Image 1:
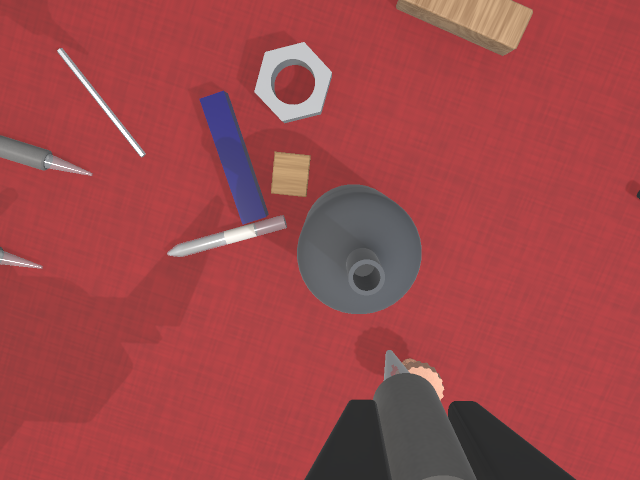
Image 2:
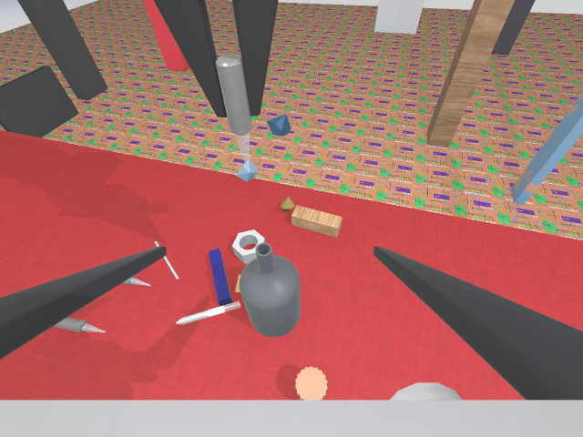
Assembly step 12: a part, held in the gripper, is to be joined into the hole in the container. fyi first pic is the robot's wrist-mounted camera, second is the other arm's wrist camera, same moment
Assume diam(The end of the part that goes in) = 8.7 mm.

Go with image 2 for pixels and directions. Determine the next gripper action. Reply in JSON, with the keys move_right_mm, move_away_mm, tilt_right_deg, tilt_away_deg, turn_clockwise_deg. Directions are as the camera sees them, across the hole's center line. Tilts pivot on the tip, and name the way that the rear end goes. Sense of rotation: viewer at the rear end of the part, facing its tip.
{"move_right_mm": 0.2, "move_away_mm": -0.4, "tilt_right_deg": 0, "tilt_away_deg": 0, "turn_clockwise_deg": 0}
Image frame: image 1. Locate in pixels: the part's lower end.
(389, 353)
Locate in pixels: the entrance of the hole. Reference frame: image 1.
(366, 277)
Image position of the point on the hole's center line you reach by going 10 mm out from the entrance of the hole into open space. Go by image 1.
(368, 283)
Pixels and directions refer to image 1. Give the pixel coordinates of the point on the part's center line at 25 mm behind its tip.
(403, 397)
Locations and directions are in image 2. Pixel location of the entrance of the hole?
(263, 249)
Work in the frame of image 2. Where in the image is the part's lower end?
(248, 168)
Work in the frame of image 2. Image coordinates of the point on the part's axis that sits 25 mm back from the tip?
(242, 132)
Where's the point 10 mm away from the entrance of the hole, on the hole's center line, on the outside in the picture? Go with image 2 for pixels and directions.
(262, 242)
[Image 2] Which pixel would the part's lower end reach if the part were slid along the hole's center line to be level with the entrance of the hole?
(263, 249)
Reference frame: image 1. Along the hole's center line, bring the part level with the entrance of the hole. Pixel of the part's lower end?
(365, 276)
